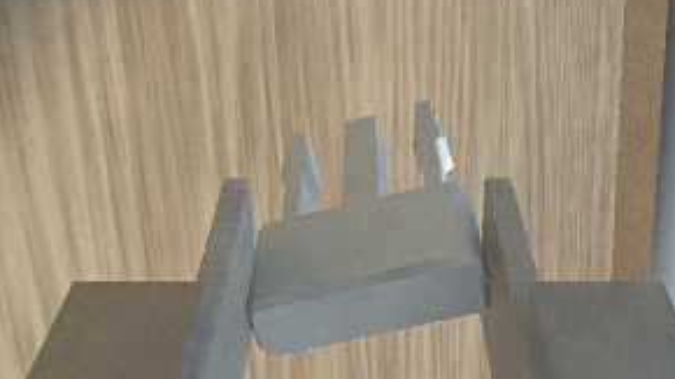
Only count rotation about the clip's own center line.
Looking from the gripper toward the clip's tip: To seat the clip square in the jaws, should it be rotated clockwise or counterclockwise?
clockwise
